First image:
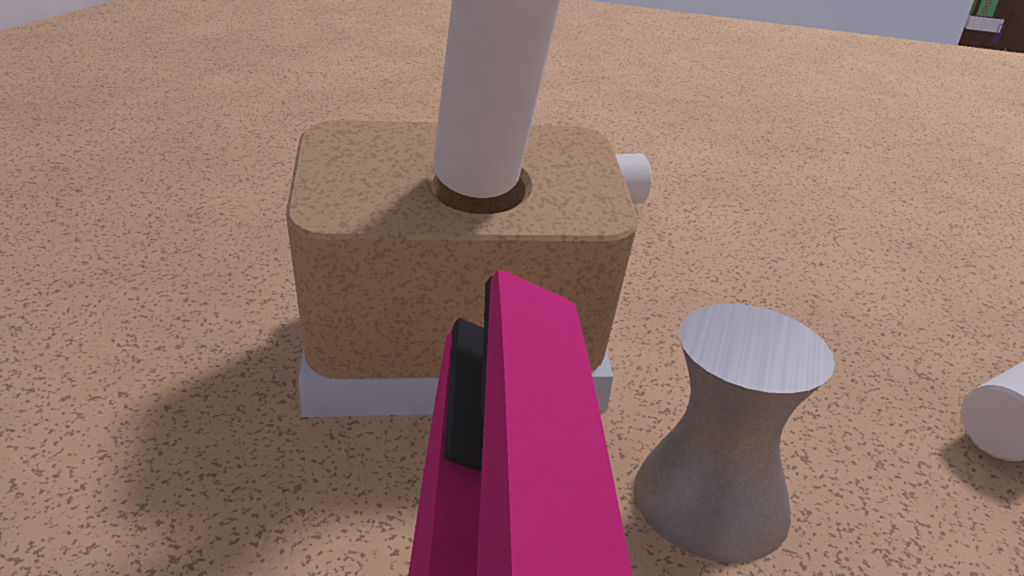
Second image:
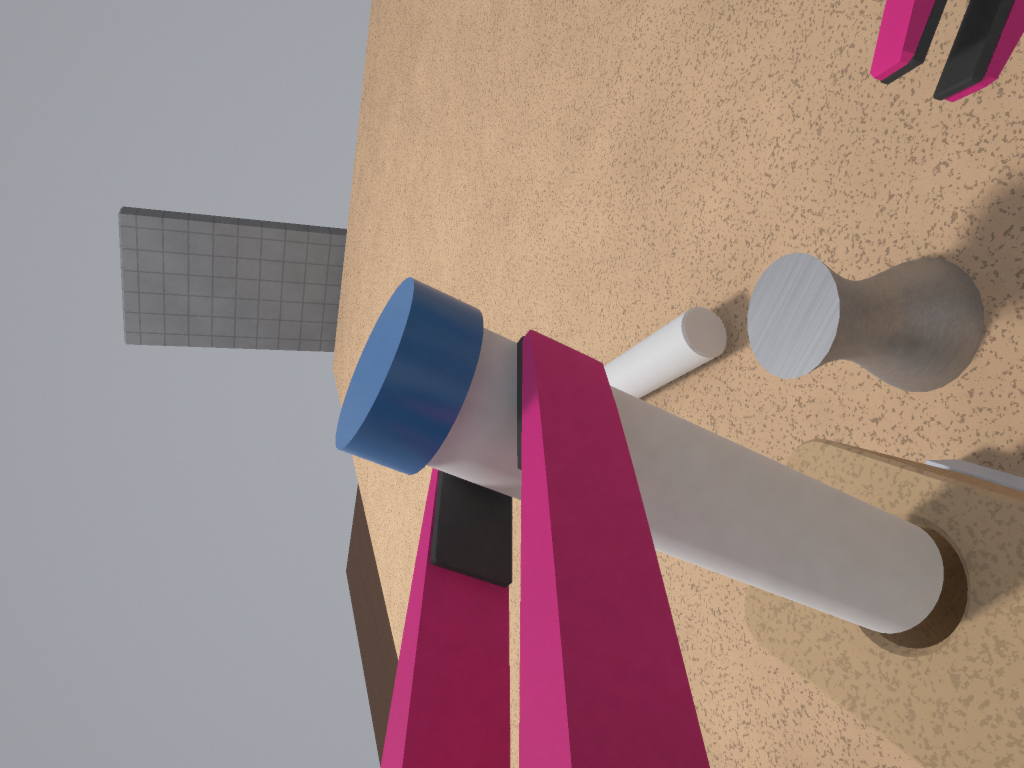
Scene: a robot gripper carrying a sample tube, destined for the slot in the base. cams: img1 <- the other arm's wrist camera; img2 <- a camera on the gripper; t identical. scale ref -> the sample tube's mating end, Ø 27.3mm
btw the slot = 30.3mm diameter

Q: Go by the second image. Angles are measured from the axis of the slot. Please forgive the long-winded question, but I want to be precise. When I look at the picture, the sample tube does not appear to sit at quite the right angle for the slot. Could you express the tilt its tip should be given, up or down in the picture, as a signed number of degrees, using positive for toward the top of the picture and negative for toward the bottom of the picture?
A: +10°
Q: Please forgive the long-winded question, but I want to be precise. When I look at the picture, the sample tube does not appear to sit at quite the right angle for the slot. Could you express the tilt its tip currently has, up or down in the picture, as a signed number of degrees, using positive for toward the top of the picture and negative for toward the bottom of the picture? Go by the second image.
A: -10°
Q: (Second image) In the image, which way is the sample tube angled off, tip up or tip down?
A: Tip down
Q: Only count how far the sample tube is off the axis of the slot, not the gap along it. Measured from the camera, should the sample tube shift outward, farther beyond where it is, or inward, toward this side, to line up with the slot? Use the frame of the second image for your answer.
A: Outward
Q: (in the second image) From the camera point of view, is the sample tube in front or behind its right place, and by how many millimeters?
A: In front, 1.8 mm
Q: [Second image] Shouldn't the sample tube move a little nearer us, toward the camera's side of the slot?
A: No
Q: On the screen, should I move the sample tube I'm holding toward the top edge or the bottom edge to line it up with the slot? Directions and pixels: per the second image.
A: bottom
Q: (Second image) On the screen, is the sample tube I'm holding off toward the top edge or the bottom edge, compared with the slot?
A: top
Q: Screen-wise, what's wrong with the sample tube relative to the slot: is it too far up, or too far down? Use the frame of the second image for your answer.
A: It's too far up on the screen.
